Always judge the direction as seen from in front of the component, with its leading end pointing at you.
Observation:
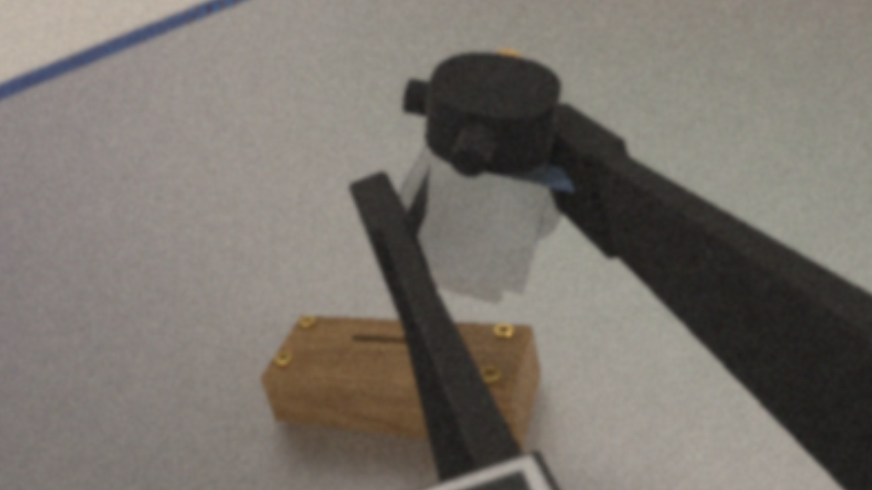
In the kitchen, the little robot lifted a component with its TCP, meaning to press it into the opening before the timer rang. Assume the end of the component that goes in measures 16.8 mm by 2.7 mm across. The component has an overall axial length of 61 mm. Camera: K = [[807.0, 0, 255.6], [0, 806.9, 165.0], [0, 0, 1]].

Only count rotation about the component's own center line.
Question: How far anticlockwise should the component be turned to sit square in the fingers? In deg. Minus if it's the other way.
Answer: -33.9
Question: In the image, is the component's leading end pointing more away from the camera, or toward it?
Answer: Away
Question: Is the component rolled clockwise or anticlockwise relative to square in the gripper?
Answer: Anticlockwise
